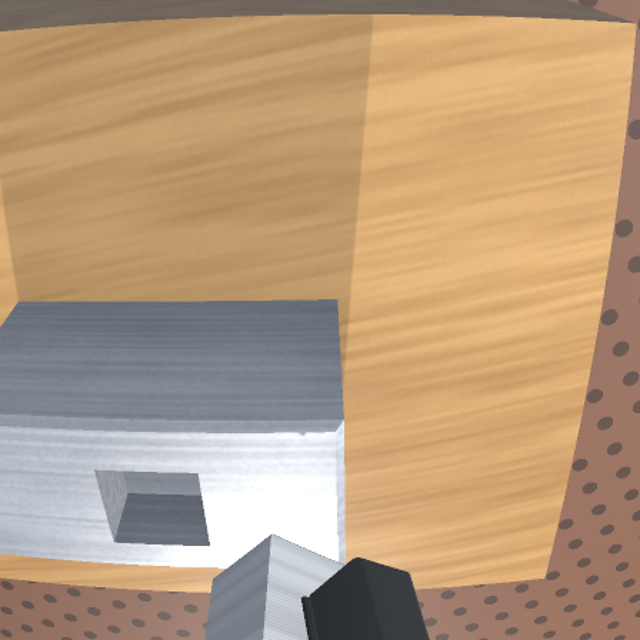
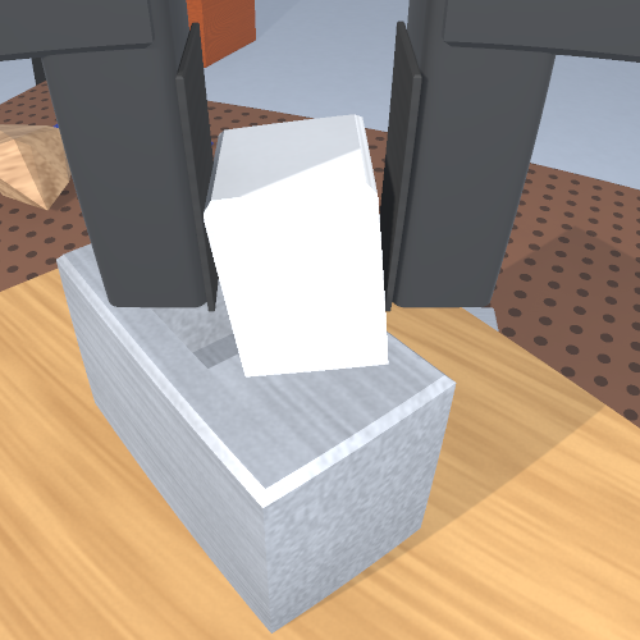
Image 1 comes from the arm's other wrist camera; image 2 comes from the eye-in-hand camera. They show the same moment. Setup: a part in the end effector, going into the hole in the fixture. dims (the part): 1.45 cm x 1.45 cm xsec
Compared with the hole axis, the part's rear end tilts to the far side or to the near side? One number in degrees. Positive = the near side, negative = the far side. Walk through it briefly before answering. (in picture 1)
Leading end at (286, 572)
10 mm back along its center line: (282, 634)
If it were straight, that would be at (284, 629)
The difference has a component of 6.2 px to the far side
At about 4.5 px/mm, that's 6.2 / 4.5 = 1.4 mm
Its rear end leans asin(1.4 / 10) = 8° that way, so its leading end points to the near side
So: -8
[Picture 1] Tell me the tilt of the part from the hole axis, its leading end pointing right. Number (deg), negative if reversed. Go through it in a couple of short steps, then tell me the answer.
Leading end at (286, 572)
10 mm back along its center line: (282, 634)
If it were straight, that would be at (284, 629)
The difference has a component of 0.6 px left
At about 7.89 px/mm, that's 0.6 / 7.89 = 0.1 mm
Its rear end leans asin(0.1 / 10) = 1° that way, so its leading end points right
So: 1
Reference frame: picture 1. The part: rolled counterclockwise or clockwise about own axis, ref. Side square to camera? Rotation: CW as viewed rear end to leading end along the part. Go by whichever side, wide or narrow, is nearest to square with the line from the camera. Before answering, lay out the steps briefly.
Across its leading end, its midline runs from (246, 555) to (324, 587)
Square to the camera, that would run from (239, 568) to (334, 575)
So it's rolled about 33° clockwise
So: Clockwise
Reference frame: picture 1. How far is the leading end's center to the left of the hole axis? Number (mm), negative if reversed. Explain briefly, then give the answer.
Leading end at (286, 572), hole at (153, 510)
Gap along the axis ≈ 11.6 mm
Pushed straight in, it lands at (288, 513)
Its miss has a component of 134.5 px right
Scale that way ≈ 6.77 px/mm
Offset = 134.5 / 6.77 = 19.9 mm
So: -19.9
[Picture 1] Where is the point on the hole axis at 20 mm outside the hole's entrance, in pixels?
(129, 613)
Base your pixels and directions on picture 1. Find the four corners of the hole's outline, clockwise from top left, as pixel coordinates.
(94, 469), (198, 473), (210, 546), (113, 542)
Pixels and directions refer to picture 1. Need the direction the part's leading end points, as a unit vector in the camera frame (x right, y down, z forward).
[-0.01, -0.51, 0.86]
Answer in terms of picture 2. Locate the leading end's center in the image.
(315, 326)
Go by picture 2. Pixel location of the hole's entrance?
(225, 314)
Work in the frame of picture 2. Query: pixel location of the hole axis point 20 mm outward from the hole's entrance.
(214, 188)
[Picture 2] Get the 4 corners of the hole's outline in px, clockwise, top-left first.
(150, 308), (240, 269), (303, 320), (207, 368)
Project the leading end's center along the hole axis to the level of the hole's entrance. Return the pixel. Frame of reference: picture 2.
(314, 399)
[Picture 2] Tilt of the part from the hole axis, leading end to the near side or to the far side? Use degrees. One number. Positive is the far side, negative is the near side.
3
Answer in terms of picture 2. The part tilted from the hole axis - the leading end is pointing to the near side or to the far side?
Far side
